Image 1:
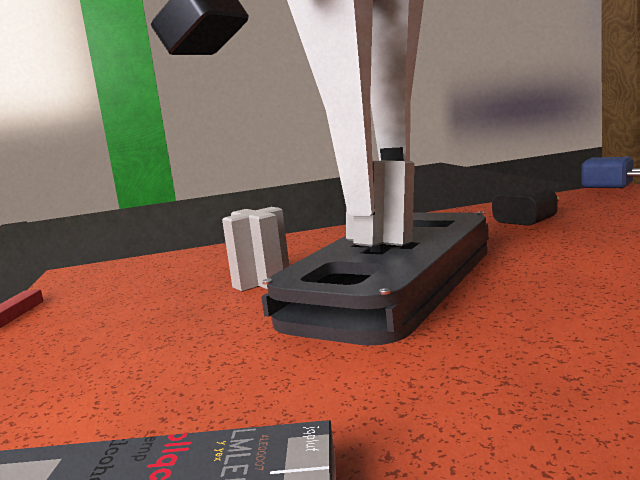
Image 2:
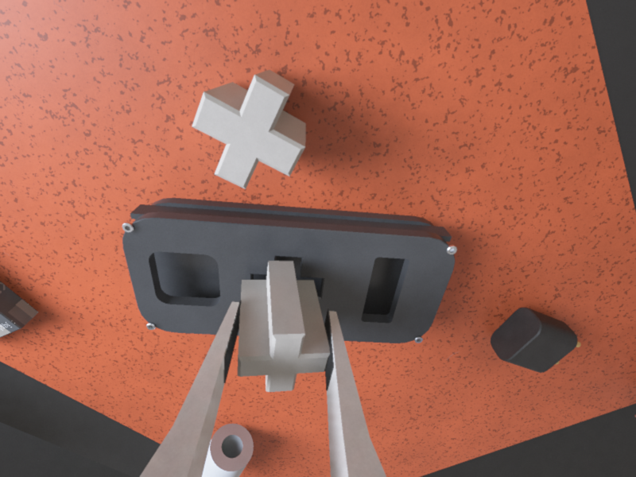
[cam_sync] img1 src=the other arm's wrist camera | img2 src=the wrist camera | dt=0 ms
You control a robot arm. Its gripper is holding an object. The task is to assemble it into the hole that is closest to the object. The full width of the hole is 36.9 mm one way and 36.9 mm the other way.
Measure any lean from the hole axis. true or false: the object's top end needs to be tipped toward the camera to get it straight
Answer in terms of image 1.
true
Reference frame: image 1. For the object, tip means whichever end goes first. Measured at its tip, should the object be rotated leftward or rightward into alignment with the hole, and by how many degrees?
Rightward, 6°
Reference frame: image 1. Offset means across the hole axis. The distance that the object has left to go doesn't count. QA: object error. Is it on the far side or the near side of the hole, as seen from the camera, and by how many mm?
Near side, 4 mm
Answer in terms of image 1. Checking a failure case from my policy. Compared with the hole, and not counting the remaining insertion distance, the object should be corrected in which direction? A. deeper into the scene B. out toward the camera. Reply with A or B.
A
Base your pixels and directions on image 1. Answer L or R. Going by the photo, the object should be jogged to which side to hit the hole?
R
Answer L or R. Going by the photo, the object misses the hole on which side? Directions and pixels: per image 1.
L
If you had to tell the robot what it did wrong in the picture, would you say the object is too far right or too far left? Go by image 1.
I'd say it's too far left.
